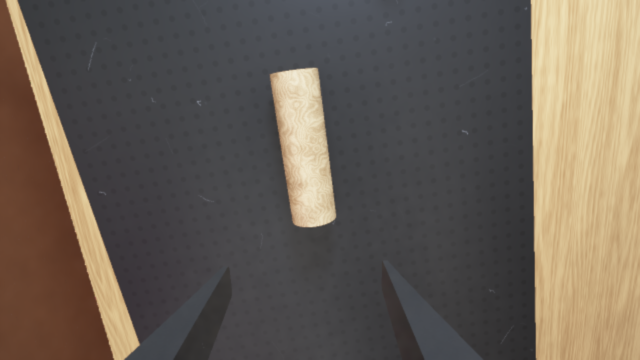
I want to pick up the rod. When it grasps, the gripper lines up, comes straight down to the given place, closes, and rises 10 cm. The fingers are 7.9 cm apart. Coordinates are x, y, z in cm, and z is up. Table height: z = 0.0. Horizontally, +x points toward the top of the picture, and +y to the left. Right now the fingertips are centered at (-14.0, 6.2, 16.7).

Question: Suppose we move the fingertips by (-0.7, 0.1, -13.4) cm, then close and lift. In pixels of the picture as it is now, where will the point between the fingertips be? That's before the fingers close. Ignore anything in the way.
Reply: (310, 206)

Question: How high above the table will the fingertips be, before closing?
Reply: 3.3 cm

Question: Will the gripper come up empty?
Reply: Yes

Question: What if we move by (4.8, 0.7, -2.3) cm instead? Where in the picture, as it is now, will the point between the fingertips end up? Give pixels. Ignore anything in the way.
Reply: (294, 176)
